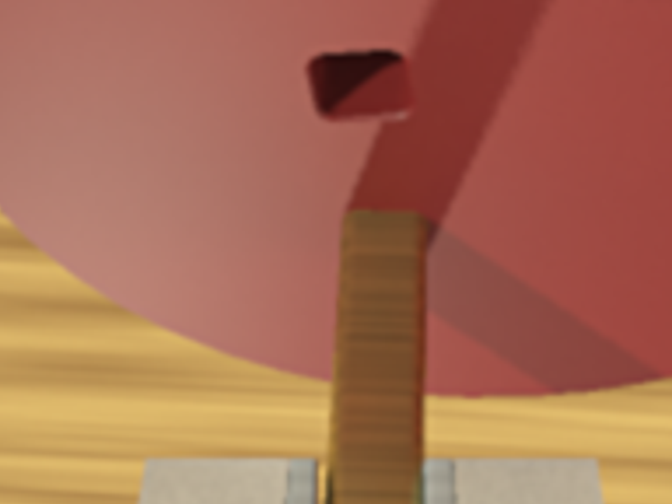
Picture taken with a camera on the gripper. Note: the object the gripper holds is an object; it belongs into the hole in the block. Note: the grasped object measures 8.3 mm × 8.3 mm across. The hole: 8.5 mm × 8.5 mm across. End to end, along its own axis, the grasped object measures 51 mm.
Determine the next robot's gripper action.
Turn the object 8 degrees anticlockwise, as seen from its tail end. Move the object 2.8 mm to the left and 21.3 mm nearer to the camera. Then push it straight in.
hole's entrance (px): (361, 86)
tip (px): (384, 238)
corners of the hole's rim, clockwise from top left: (306, 57), (403, 50), (414, 115), (321, 121)
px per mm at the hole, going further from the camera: 7.6
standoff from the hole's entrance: 0.1 mm
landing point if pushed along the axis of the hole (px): (384, 237)
